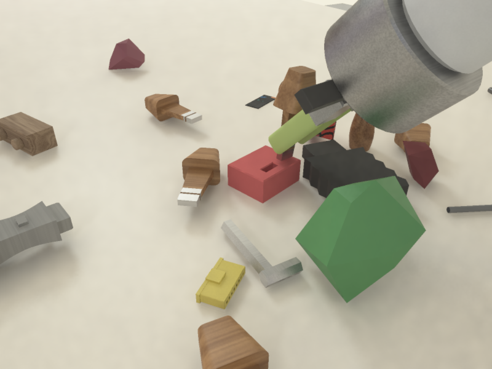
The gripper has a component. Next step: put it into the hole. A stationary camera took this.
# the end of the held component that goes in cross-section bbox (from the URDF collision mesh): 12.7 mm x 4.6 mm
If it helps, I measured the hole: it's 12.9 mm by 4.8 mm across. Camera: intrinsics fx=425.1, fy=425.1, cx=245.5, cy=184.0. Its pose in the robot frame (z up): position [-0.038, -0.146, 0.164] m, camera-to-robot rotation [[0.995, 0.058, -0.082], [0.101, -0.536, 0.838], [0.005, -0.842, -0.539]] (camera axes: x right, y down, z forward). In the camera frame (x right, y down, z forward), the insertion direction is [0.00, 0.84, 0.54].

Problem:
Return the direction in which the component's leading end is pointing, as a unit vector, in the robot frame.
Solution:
[-0.13, -0.04, -0.99]
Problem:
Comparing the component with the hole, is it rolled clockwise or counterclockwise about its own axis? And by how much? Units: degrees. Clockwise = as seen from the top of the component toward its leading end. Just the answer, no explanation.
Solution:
2° clockwise
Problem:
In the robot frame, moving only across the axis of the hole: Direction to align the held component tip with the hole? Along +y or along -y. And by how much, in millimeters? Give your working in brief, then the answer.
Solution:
Move right ≈ -9.9 mm, along [1.00, 0.01, 0.00]
Move to the far side ≈ -11.6 mm, along [-0.01, 1.00, 0.00]
y: -9.9 × 0.01 + -11.6 × 1.0 = -11.7 mm
Final answer: 11.7 mm -y
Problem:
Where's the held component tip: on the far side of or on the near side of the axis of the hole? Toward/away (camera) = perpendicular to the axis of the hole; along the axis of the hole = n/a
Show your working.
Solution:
Leading end at (284, 157), hole at (269, 167)
Gap along the axis ≈ 1.3 mm
Pushed straight in, it lands at (284, 159)
Its miss has a component of 8.3 px to the far side
Scale that way ≈ 0.71 px/mm
Offset = 8.3 / 0.71 = 11.7 mm
Final answer: far side
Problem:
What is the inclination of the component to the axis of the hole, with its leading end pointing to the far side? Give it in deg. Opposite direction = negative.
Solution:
-2
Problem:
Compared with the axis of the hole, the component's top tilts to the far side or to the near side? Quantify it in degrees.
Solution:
2° to the far side
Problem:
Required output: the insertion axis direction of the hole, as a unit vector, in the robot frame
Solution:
[0.00, 0.00, -1.00]
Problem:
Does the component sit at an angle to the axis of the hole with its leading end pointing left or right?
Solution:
left
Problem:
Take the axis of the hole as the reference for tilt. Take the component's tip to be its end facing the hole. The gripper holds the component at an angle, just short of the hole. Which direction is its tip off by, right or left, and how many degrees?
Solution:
Left, 7 degrees
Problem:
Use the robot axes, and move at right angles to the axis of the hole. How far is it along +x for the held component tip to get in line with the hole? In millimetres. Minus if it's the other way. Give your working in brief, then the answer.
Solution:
Move right ≈ -9.9 mm, along [1.00, 0.01, 0.00]
Move to the far side ≈ -11.6 mm, along [-0.01, 1.00, 0.00]
x: -9.9 × 1.0 + -11.6 × -0.01 = -9.8 mm
Final answer: -9.8
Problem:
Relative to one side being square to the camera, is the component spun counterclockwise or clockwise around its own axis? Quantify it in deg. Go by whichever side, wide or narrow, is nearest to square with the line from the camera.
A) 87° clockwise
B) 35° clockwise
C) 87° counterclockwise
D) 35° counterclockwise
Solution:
B
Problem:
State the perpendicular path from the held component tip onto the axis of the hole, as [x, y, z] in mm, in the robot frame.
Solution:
[-9.7, -11.8, 0.0]
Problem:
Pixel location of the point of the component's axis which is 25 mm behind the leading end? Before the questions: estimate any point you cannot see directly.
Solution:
(291, 124)
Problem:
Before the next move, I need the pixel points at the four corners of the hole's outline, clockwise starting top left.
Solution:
(260, 169), (273, 162), (278, 164), (266, 171)
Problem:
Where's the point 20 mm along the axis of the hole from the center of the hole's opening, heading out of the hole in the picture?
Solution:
(270, 140)
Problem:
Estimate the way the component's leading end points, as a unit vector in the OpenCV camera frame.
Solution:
[-0.13, 0.85, 0.51]
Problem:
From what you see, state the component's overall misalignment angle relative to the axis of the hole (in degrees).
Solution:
8
